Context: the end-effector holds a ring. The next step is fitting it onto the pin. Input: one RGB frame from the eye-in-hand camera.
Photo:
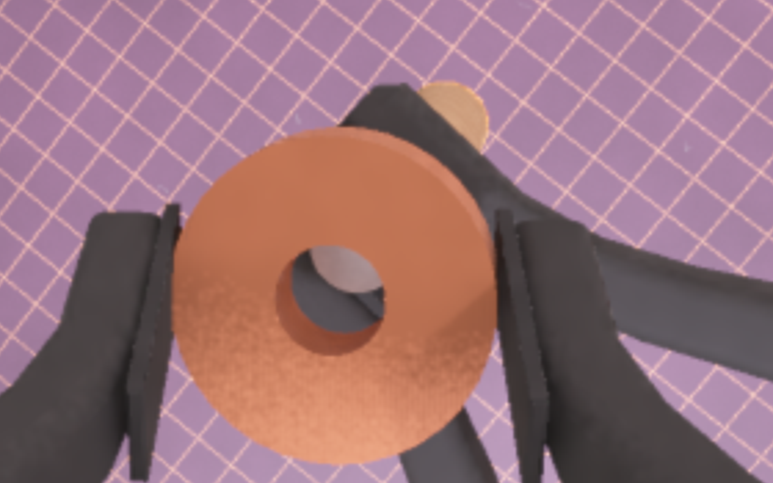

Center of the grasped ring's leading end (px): (342, 281)
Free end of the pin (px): (356, 246)
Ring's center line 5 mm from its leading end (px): (335, 292)
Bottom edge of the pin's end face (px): (356, 292)
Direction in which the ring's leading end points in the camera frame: [0.19, -0.03, 0.98]
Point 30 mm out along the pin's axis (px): (305, 316)

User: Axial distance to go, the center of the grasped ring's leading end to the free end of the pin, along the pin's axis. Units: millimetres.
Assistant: Can't tell exactly when looking along the axis: probably 0 to 13 mm. A look from the side would settle it.
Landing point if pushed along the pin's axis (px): (349, 270)
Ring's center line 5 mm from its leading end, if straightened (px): (334, 292)
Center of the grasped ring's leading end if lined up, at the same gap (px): (349, 255)

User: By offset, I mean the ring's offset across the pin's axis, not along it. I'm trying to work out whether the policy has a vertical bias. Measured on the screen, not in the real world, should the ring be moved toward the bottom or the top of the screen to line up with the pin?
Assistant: Top

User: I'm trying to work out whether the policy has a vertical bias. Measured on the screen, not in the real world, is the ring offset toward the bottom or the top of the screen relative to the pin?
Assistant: Bottom

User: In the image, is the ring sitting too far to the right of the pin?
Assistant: No

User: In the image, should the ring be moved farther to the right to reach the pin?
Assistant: Yes
